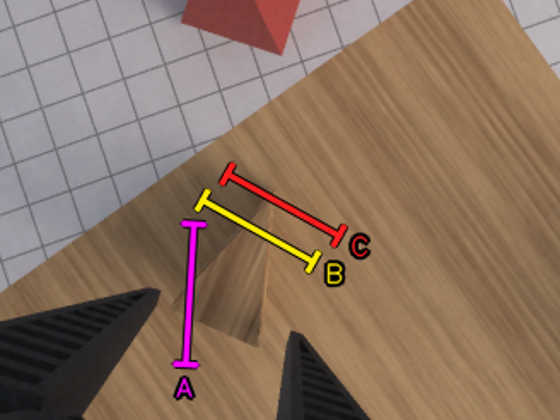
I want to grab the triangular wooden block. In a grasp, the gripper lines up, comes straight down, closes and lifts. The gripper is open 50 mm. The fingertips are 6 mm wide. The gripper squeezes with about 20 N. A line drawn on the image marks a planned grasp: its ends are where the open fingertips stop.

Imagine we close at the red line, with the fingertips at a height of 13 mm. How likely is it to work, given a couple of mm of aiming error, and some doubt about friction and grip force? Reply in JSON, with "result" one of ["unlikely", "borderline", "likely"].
{"result": "likely"}
